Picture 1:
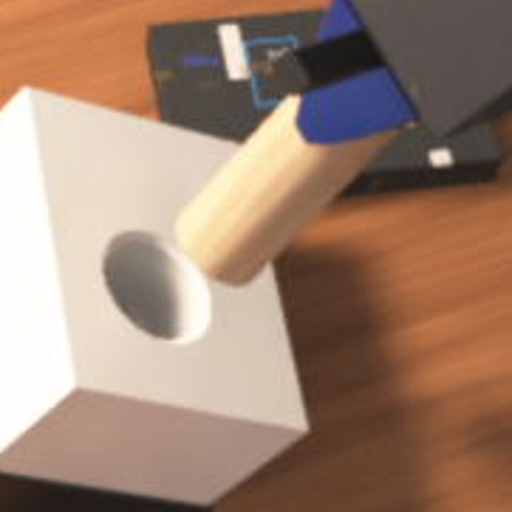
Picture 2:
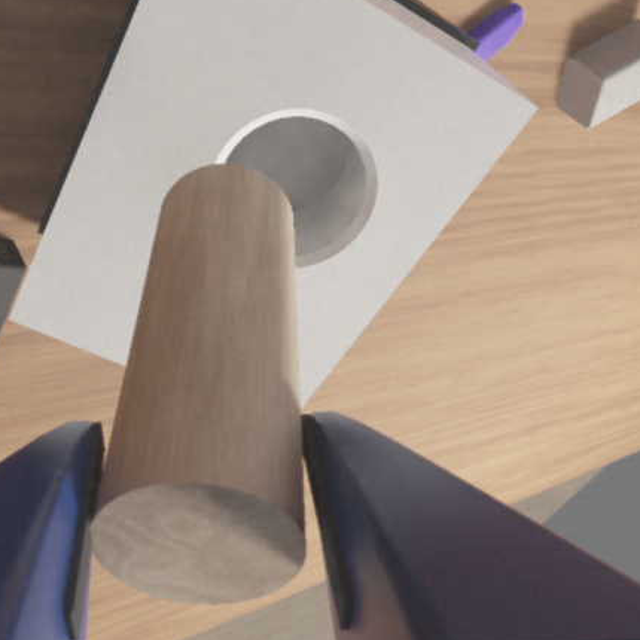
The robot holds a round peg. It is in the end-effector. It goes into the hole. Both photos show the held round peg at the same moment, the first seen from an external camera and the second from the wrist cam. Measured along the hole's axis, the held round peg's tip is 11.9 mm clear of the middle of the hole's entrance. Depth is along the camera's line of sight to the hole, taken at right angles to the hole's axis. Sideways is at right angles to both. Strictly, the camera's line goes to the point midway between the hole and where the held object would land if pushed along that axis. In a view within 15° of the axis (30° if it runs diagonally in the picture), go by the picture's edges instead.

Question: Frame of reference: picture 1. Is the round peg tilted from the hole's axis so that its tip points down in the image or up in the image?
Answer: down
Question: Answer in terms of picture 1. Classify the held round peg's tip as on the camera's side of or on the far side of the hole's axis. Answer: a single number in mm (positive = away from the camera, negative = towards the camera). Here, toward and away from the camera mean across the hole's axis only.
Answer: 12.6
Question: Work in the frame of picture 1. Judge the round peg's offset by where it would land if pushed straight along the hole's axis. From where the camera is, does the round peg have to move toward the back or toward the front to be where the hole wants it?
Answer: front
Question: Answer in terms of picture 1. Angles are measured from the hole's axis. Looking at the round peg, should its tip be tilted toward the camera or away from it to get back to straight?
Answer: away
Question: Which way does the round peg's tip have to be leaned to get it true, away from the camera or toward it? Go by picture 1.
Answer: Away
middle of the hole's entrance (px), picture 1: (156, 285)
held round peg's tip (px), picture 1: (216, 247)
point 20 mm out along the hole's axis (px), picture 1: (204, 244)
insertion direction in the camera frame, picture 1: [-0.53, 0.50, 0.69]
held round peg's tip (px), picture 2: (225, 225)
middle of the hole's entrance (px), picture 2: (292, 194)
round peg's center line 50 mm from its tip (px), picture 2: (207, 438)
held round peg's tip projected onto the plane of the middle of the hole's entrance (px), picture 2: (224, 197)
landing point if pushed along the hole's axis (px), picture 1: (188, 272)
